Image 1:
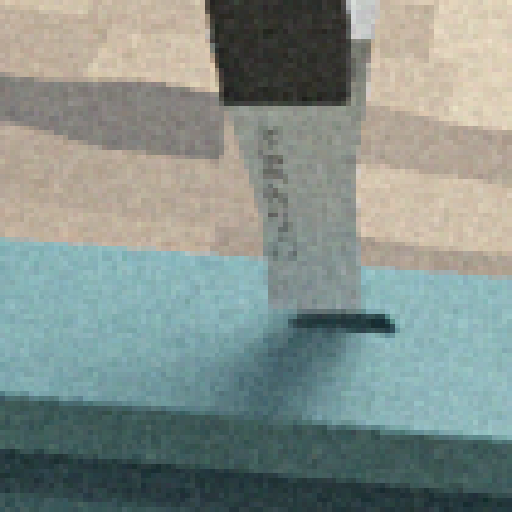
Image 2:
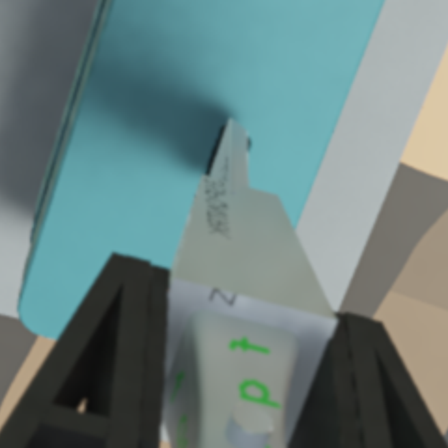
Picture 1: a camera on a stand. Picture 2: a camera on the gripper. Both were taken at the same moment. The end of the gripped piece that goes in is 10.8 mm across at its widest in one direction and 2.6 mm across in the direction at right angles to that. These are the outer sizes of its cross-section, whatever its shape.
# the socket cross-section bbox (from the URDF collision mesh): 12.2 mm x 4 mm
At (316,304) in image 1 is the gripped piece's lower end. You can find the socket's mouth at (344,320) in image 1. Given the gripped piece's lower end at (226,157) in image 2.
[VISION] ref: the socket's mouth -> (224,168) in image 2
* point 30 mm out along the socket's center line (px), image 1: (353,100)
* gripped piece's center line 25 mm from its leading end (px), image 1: (304,124)
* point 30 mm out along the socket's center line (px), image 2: (225,334)
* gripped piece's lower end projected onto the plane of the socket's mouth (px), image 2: (226,146)
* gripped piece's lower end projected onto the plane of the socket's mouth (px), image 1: (316,321)
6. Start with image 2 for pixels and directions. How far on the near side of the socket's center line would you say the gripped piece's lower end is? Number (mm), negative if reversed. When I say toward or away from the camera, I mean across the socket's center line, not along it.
3.2
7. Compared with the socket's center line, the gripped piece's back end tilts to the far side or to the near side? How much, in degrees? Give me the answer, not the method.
near side, 5°
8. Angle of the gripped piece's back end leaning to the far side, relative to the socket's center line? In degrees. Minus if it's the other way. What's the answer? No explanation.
-5
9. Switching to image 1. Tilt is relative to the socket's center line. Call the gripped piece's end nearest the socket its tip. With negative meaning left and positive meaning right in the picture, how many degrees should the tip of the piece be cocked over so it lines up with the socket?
-5°
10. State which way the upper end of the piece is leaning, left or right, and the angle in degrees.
Left, 5 degrees
